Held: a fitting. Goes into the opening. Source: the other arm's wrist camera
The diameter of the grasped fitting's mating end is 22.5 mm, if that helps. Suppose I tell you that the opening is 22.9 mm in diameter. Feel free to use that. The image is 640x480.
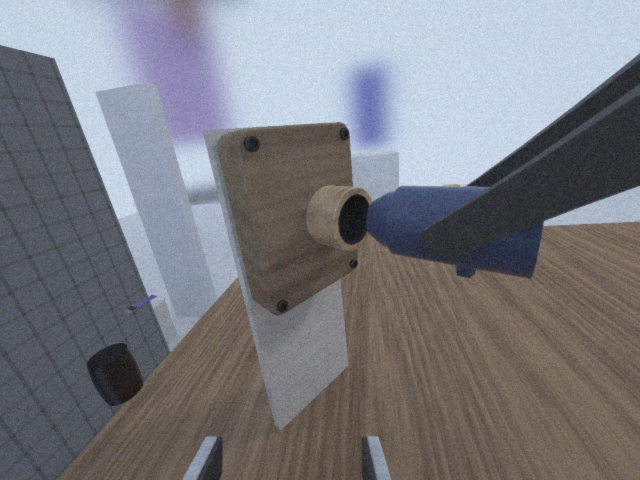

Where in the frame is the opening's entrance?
(355, 219)

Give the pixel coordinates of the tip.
(374, 218)

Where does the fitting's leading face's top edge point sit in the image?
(377, 200)

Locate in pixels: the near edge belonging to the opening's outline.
(338, 217)

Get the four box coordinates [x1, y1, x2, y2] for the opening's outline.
[338, 194, 370, 244]

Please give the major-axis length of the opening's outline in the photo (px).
51

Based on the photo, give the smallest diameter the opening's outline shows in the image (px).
32

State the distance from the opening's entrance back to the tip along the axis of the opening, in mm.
9.7

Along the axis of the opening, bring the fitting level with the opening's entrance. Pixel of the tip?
(356, 215)

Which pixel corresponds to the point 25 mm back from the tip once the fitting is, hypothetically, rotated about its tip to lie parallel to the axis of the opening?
(434, 227)

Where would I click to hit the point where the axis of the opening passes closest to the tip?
(373, 223)

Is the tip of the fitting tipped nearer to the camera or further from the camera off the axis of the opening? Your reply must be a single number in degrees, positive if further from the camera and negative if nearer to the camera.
-8.8

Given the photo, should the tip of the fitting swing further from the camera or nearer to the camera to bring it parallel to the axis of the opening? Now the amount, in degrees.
8.8° further

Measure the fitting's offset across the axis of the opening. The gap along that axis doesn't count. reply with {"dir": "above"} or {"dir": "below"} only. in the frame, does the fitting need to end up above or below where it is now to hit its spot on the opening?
{"dir": "below"}

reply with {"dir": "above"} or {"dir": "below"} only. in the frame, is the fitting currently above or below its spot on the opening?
{"dir": "above"}
